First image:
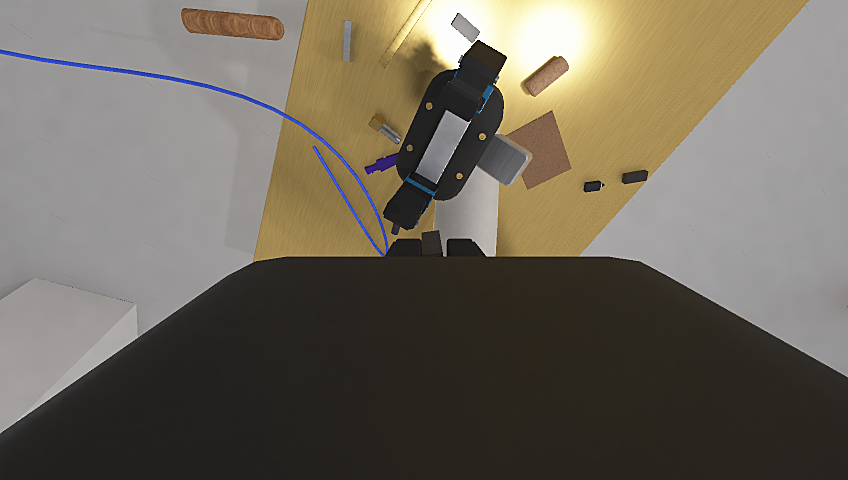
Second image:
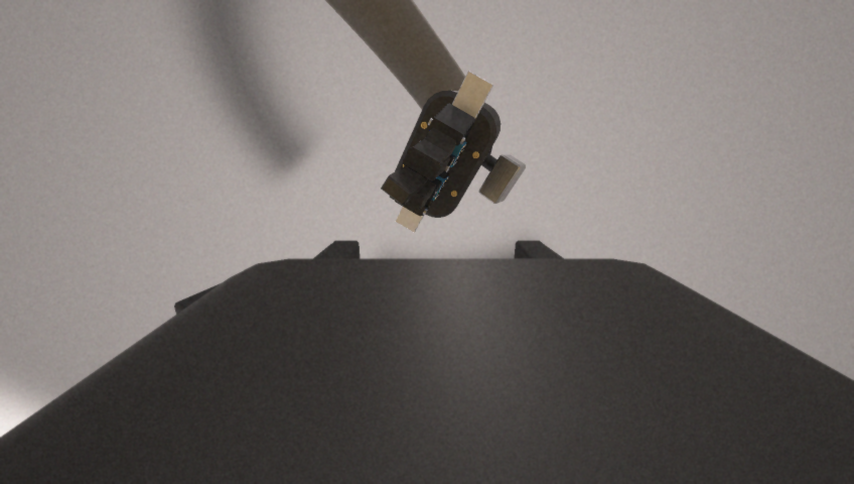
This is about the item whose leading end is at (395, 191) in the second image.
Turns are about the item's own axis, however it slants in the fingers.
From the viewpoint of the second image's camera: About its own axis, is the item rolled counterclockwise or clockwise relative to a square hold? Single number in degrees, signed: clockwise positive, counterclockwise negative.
8.3
